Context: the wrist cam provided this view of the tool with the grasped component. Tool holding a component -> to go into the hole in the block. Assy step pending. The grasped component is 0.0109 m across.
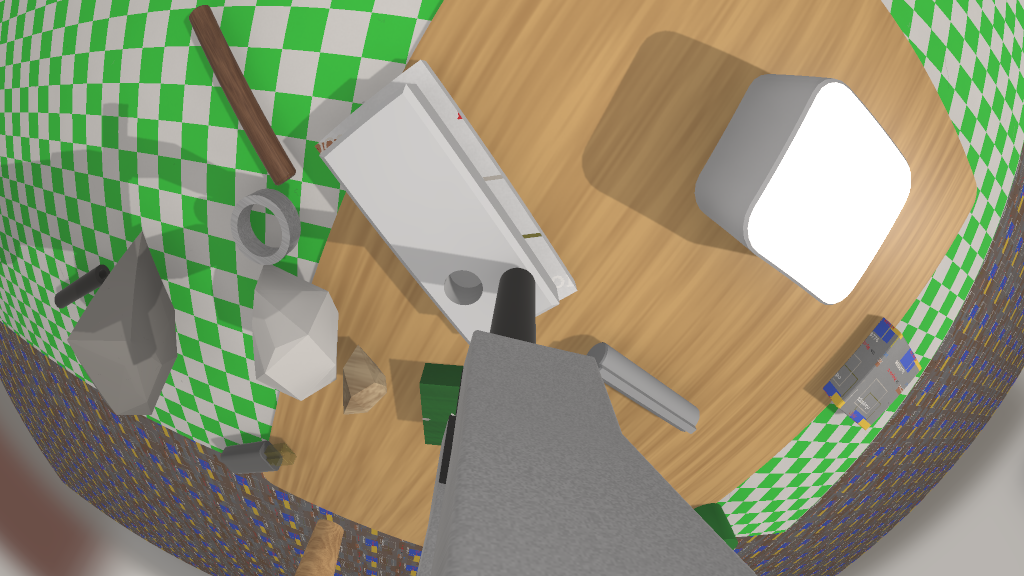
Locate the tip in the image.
(517, 284)
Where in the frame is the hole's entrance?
(463, 288)
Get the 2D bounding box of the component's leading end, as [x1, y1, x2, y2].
[499, 267, 535, 300]
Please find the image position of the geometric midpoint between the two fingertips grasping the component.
(512, 406)
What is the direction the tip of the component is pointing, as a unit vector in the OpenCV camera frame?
[0.05, -0.42, 0.91]
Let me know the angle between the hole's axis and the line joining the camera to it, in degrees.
28°
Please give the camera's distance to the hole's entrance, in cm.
12.8 cm
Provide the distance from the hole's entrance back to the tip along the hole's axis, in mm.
3 mm
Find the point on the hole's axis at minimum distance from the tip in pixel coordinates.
(462, 292)
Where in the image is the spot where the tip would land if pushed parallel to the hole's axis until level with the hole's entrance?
(517, 280)
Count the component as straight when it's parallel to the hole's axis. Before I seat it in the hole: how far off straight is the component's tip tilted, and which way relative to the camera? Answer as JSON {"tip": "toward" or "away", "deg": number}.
{"tip": "away", "deg": 3}
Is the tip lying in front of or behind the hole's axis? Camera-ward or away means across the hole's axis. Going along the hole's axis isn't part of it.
in front
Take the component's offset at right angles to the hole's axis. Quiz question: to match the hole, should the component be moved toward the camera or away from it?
Away from it
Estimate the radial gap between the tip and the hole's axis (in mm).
17 mm
